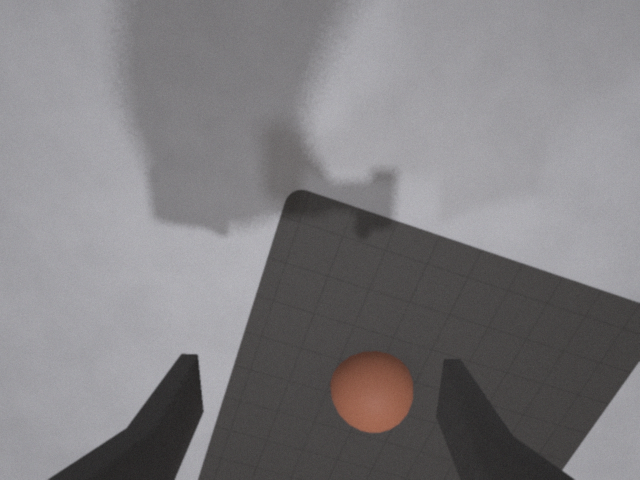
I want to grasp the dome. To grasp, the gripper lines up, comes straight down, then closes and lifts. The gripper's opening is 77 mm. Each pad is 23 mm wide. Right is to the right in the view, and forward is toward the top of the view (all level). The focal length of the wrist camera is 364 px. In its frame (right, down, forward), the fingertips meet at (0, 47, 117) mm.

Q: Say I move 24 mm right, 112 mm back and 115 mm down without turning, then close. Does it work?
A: No

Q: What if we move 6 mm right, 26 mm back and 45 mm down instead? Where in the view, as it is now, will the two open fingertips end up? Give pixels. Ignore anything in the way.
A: (251, 365) and (417, 368)
